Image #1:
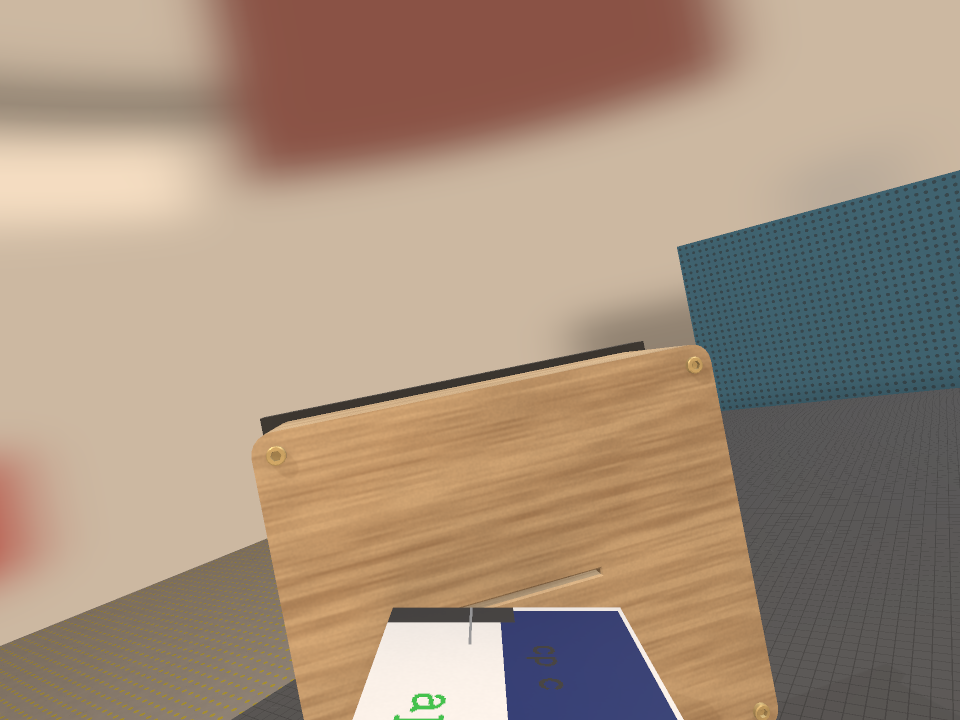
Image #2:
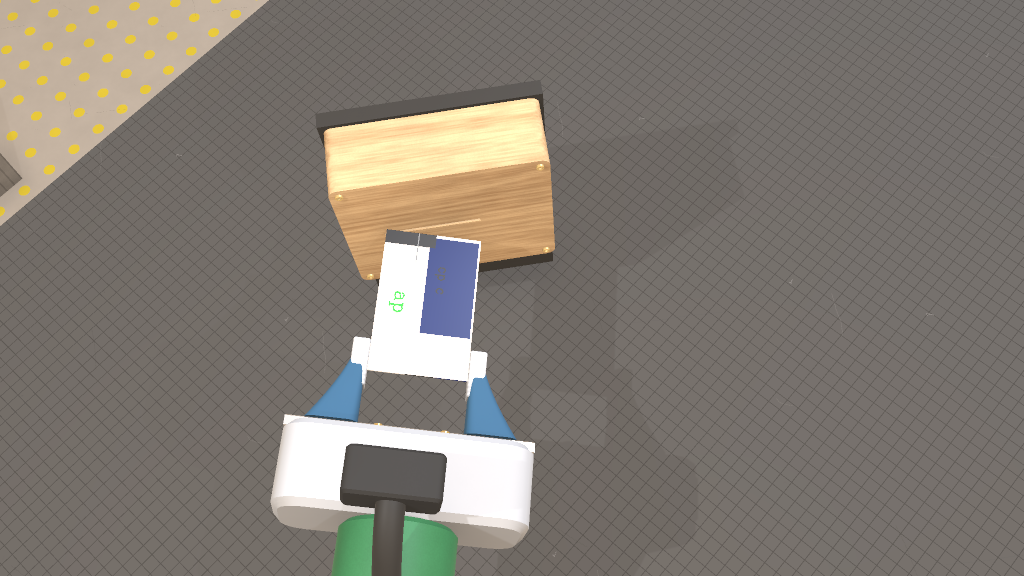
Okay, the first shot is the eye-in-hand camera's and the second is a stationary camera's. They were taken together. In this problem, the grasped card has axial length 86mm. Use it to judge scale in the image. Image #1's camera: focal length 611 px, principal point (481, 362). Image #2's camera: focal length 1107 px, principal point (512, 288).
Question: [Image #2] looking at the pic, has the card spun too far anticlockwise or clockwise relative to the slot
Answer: clockwise

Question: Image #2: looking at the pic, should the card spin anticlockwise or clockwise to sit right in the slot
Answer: anticlockwise

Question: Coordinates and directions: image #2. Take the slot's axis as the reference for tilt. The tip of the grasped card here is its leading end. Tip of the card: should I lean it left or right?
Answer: Left.

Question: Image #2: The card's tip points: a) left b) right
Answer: b
